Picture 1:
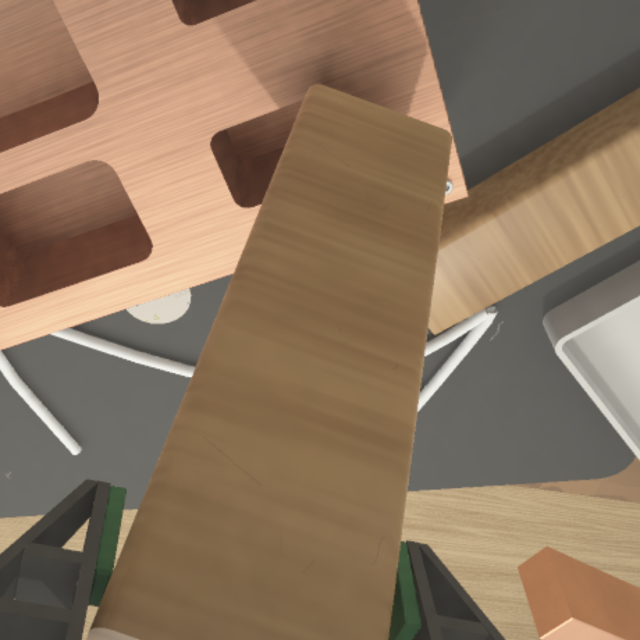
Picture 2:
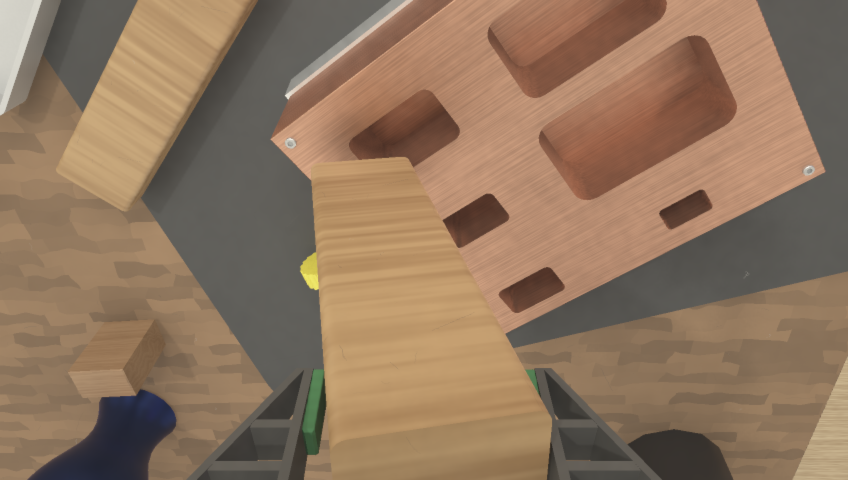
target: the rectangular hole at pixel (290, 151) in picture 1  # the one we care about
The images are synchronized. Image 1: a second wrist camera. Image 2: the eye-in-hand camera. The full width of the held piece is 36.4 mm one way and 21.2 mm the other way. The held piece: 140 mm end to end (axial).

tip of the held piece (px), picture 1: (368, 144)
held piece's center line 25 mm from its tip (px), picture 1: (353, 201)
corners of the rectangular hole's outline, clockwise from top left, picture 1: (205, 136), (348, 83), (374, 165), (238, 212)
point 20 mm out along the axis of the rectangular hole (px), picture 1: (293, 184)
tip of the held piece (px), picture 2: (362, 187)
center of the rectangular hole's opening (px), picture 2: (404, 138)
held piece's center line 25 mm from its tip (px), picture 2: (369, 212)
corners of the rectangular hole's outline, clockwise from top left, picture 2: (344, 143), (426, 85), (464, 133), (383, 186)
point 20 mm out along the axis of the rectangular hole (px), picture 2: (402, 164)
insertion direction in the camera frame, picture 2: [0.00, -0.59, 0.81]
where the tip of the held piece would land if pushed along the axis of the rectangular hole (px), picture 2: (365, 168)
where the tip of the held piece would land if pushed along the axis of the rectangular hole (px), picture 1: (362, 121)
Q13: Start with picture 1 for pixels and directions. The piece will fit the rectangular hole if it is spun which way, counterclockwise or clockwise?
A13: counterclockwise
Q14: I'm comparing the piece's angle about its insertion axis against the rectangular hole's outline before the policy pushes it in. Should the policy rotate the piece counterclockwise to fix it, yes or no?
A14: Yes.
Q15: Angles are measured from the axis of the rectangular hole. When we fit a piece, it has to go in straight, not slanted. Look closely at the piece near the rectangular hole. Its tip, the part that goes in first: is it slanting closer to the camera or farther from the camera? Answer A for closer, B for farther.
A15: A
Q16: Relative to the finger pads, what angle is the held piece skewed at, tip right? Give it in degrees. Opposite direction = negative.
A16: 11
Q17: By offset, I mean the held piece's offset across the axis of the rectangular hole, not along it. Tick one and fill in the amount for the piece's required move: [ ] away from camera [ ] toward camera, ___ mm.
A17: Away from camera, 4.1 mm
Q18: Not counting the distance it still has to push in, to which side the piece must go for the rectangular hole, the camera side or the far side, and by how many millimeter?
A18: To the far side, 4.1 mm.
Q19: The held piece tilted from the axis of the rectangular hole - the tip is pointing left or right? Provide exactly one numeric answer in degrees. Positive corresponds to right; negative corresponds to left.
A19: 15
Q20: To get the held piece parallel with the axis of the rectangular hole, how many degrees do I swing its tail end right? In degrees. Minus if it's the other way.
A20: 15
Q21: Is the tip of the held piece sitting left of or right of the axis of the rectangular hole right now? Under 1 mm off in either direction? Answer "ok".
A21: right
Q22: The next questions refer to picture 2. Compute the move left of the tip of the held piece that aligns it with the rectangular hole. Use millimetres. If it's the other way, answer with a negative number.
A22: -13.4
